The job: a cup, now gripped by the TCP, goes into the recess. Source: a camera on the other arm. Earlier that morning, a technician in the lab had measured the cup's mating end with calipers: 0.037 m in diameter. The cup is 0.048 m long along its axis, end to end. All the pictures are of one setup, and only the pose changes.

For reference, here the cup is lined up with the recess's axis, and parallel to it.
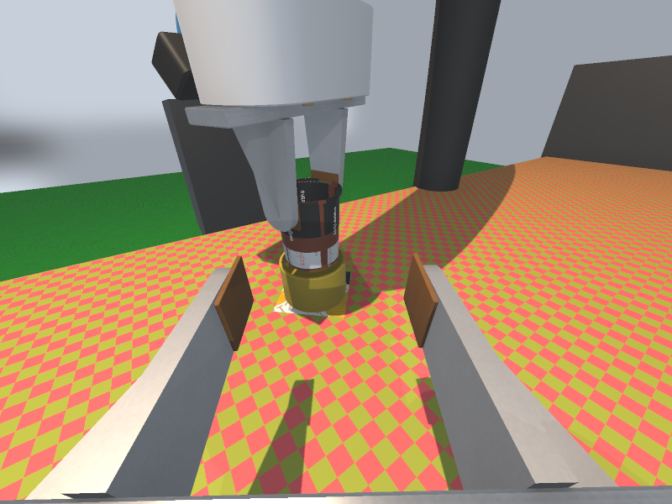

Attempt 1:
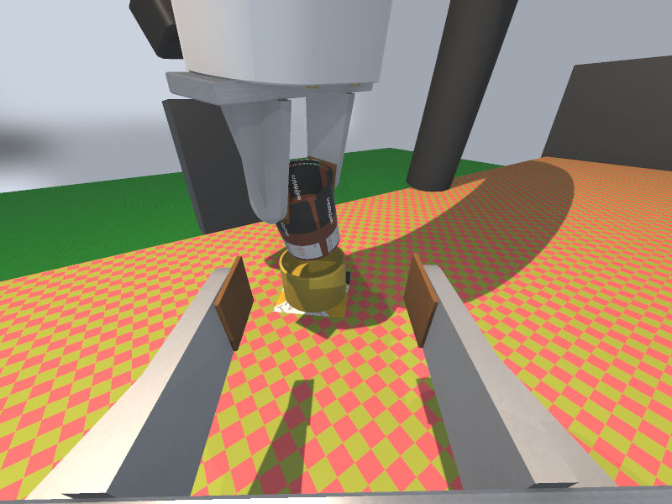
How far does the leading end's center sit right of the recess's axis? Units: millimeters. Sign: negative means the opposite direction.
1.4
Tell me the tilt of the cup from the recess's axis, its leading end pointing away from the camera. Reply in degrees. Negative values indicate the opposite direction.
13.9
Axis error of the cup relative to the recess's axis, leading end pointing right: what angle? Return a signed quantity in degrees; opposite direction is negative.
8.7
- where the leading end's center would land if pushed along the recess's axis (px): (314, 256)
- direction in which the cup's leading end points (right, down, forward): [0.14, 0.65, 0.74]
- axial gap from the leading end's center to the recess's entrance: 13.6 mm

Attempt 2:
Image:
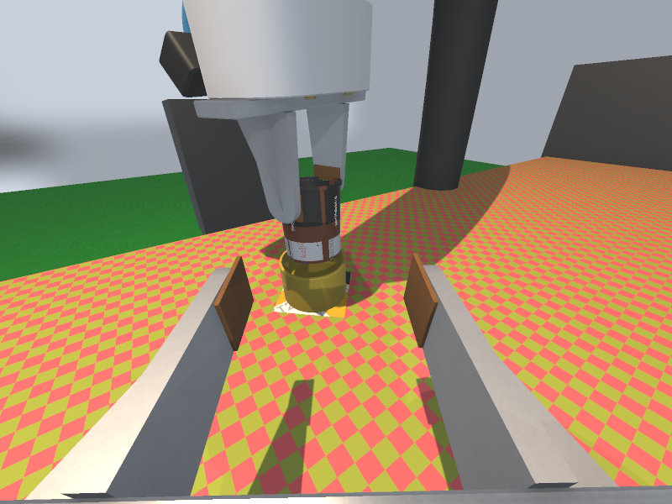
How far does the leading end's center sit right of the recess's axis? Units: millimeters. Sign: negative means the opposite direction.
1.4
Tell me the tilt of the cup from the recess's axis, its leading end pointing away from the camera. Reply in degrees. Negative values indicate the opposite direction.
-9.4
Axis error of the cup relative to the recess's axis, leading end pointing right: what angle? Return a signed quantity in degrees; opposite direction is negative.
0.2
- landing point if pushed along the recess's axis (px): (314, 257)
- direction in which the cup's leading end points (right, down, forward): [0.04, 0.91, 0.41]
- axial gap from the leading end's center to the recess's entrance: 5.0 mm

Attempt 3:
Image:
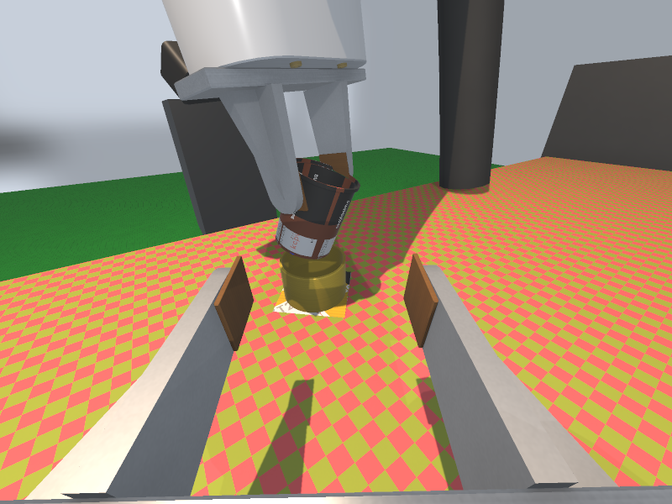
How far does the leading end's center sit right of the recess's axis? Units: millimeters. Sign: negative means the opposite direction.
-5.2
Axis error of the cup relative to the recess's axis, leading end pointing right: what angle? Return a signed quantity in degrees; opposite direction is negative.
-20.0
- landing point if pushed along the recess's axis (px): (305, 261)
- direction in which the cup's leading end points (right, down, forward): [-0.32, 0.80, 0.50]
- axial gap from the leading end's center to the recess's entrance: 15.7 mm

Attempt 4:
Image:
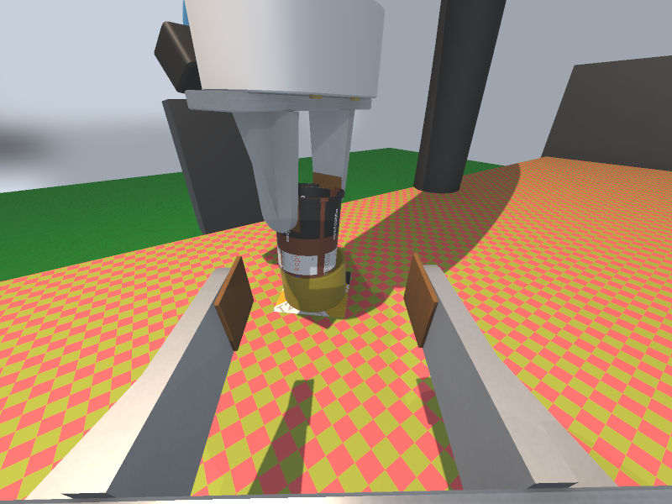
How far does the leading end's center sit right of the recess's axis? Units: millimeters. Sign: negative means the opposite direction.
-3.8
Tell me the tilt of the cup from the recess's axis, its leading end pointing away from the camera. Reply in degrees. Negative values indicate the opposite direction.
-8.3
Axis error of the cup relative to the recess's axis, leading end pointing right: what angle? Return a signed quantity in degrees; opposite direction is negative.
-5.4
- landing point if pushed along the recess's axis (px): (308, 269)
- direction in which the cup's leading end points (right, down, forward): [-0.06, 0.91, 0.42]
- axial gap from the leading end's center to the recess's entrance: 4.8 mm

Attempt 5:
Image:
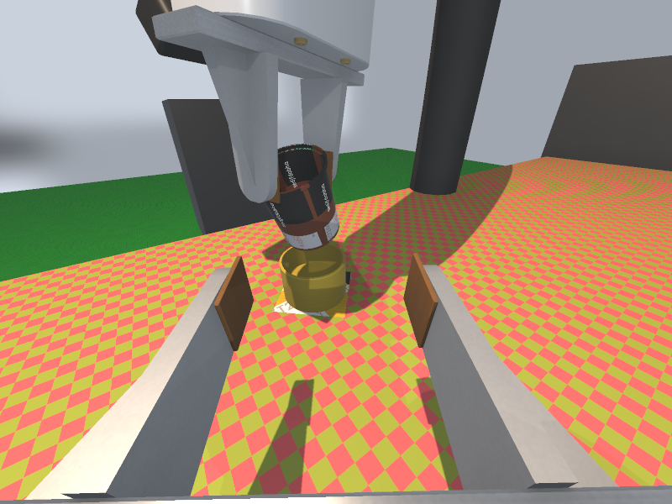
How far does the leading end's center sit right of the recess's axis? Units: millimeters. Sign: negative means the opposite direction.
1.4
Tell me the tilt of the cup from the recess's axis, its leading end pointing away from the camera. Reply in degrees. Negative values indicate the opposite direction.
17.3
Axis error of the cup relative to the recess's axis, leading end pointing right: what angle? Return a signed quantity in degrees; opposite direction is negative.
12.5
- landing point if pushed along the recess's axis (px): (314, 256)
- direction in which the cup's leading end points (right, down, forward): [0.20, 0.60, 0.78]
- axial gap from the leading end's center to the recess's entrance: 22.9 mm

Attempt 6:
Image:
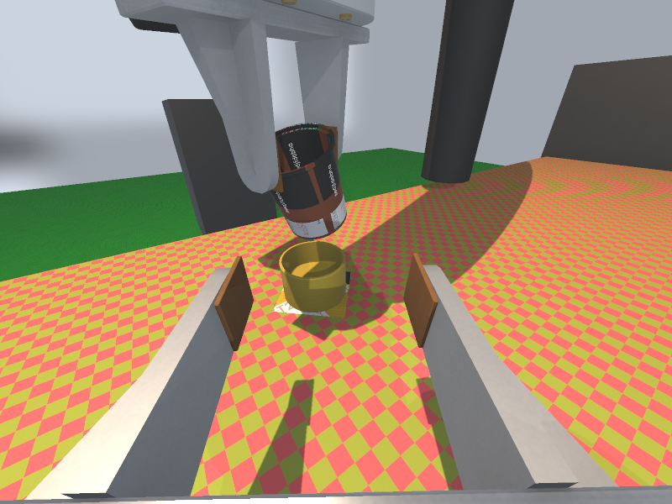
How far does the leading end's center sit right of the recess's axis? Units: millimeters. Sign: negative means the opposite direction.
5.5
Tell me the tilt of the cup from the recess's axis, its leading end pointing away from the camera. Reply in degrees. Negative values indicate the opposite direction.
17.2
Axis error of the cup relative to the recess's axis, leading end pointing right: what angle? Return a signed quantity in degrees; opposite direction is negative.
13.0
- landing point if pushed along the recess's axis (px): (320, 260)
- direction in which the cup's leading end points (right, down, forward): [0.21, 0.60, 0.77]
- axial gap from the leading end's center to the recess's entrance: 33.9 mm

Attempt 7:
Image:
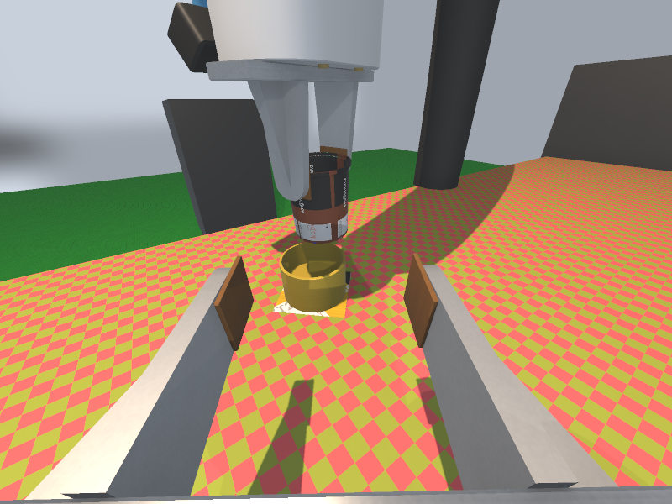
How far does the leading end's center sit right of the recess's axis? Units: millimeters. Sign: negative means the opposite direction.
8.1
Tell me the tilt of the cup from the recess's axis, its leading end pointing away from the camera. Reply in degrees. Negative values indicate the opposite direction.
2.1
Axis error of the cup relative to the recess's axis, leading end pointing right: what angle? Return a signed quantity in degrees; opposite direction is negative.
1.4
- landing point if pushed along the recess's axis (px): (323, 247)
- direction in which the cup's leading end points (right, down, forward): [0.04, 0.81, 0.59]
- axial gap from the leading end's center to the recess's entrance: 15.5 mm
